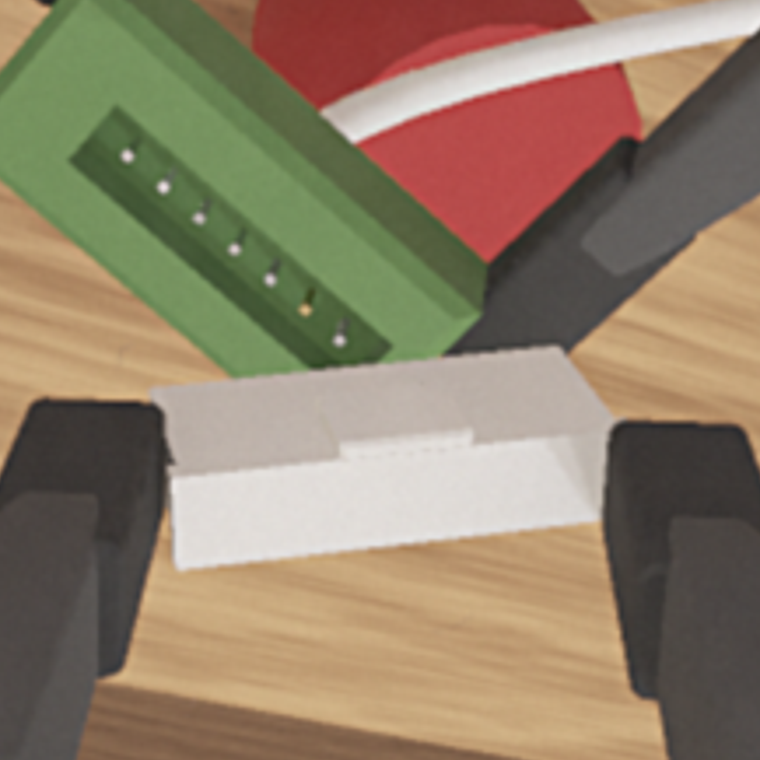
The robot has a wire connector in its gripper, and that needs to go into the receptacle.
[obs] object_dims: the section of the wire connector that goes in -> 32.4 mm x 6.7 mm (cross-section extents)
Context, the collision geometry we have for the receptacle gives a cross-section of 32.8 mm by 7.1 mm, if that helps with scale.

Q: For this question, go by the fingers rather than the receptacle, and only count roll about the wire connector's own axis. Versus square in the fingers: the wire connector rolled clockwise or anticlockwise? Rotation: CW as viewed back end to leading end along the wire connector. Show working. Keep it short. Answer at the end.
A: Across its leading end, its midline runs from (150, 426) to (555, 383)
Square in the fingers, that would run from (150, 419) to (555, 391)
So it's rolled about 2° anticlockwise
Final answer: Anticlockwise

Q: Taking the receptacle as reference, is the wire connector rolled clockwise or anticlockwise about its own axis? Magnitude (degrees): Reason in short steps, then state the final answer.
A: Across its leading end, its midline runs from (150, 426) to (555, 383)
Matched to the receptacle, that would run from (199, 289) to (501, 511)
So it's rolled about 42° anticlockwise
Final answer: 42° anticlockwise

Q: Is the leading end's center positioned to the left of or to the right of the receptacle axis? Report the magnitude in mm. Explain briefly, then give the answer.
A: Leading end at (356, 404), receptacle at (232, 254)
Gap along the axis ≈ 27.8 mm
Pushed straight in, it lands at (387, 285)
Its miss has a component of 156.3 px to the right
Scale that way ≈ 11.23 px/mm
Offset = 156.3 / 11.23 = 13.9 mm
Final answer: 13.9 mm right

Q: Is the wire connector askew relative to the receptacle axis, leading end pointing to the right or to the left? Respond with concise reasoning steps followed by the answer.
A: Leading end at (356, 404)
10 mm back along its center line: (386, 460)
If it were straight, that would be at (343, 456)
The difference has a component of 42.4 px to the right
At about 13.48 px/mm, that's 42.4 / 13.48 = 3.1 mm
Its back end leans asin(3.1 / 10) = 18° that way, so its leading end points to the left
Final answer: Left

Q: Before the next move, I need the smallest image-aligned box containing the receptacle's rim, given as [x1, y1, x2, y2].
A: [66, 103, 395, 399]

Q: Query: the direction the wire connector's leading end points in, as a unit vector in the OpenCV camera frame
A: [-0.21, -0.45, 0.87]

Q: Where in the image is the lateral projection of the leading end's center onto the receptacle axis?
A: (180, 368)
